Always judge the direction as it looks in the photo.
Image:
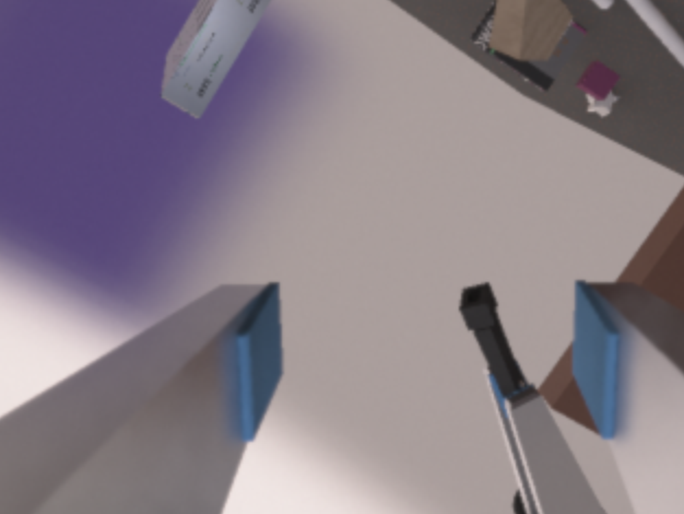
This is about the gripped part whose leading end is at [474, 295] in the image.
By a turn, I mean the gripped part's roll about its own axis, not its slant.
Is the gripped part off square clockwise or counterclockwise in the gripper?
clockwise
